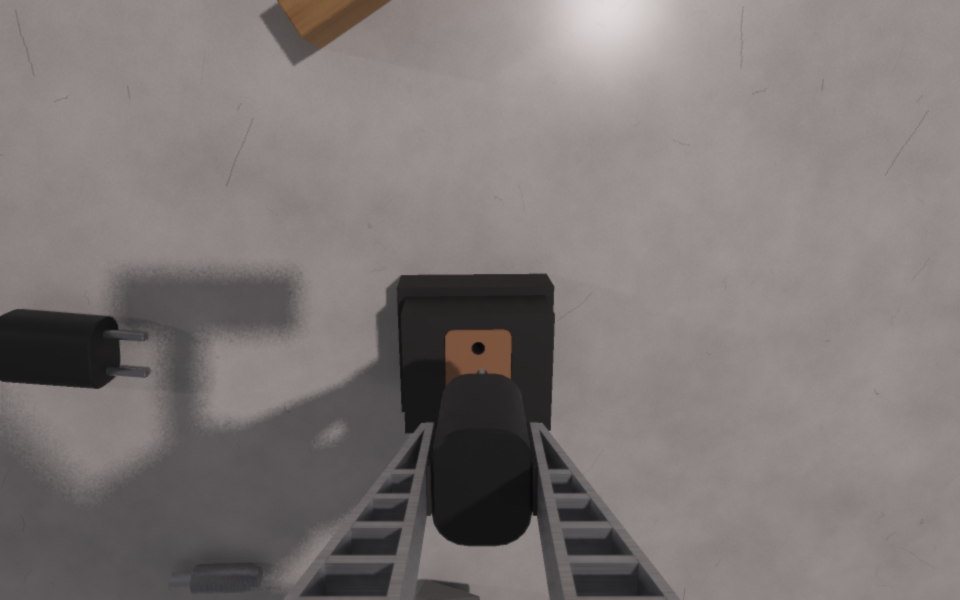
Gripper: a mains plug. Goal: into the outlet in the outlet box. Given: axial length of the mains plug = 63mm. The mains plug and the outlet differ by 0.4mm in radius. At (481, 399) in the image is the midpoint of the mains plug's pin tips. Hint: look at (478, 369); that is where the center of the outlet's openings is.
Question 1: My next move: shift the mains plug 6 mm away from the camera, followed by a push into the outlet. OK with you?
No. Tilt the mains plug's back end 2 degrees right and 4 degrees away from the camera, pivoting on its tip. Then make that move, and guide it straight in.
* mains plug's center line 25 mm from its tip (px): (481, 428)
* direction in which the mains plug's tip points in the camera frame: [0.00, -0.21, 0.98]
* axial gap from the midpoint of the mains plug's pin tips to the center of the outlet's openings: 42 mm
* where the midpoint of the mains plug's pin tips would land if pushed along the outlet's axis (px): (477, 356)
